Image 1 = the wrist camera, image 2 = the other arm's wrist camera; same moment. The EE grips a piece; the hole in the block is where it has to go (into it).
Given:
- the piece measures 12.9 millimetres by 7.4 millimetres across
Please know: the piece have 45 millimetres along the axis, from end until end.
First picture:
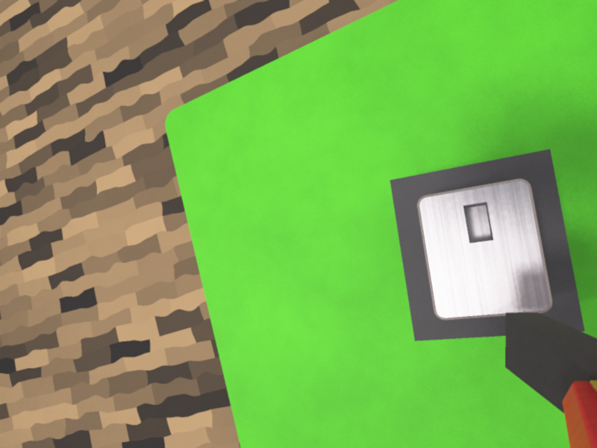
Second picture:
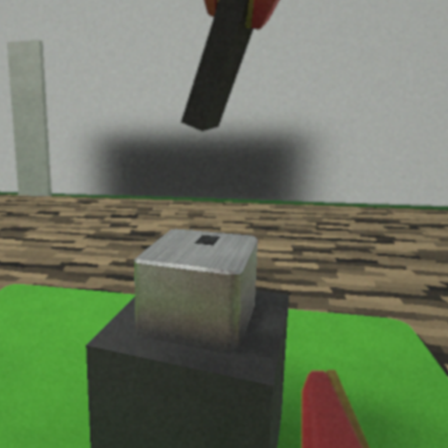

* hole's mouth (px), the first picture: (478, 222)
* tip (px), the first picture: (521, 340)
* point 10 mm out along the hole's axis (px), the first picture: (478, 221)
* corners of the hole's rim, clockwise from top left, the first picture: (463, 205), (486, 201), (493, 240), (469, 243)
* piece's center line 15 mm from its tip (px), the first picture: (559, 362)
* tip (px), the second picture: (200, 124)
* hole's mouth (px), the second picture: (207, 239)
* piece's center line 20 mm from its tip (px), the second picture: (222, 58)
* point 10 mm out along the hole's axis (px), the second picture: (208, 215)
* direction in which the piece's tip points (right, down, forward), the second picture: [-0.24, 0.86, 0.44]
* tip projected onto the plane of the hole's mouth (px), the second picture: (197, 265)
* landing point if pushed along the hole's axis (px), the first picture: (506, 310)

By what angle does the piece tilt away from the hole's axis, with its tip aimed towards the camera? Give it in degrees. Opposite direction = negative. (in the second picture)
-12

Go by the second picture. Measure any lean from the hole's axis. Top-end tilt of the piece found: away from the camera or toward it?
The top end is tilted 12° toward the camera.

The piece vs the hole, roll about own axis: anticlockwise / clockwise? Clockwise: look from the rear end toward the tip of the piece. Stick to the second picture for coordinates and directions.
clockwise

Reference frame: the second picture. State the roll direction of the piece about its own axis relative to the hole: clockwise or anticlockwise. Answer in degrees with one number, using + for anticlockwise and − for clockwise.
-8

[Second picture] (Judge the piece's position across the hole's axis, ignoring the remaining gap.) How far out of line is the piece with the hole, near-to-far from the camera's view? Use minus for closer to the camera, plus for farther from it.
-30.2 mm

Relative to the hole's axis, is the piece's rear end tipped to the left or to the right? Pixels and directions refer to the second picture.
right

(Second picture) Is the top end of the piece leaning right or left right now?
Right
